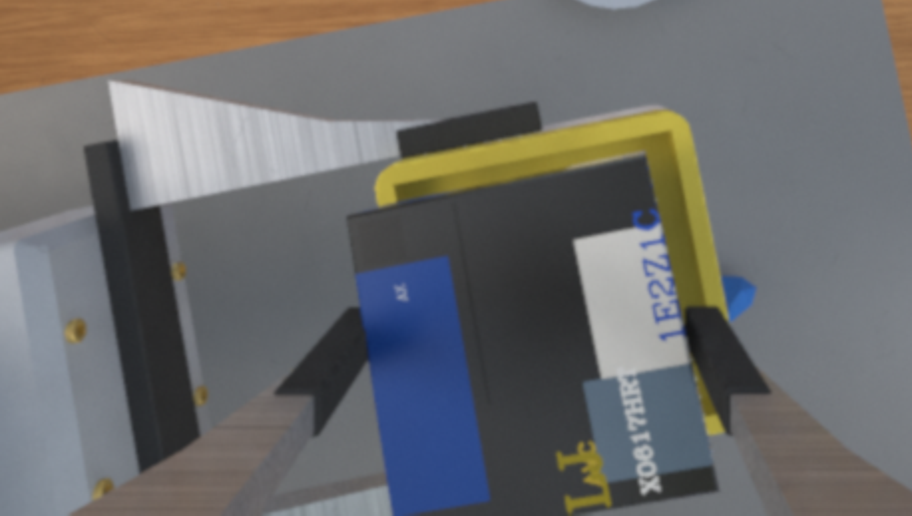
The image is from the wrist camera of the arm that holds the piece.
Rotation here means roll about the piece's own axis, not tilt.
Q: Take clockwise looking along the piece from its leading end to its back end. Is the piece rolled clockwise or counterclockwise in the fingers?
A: clockwise
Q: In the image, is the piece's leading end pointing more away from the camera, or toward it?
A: away
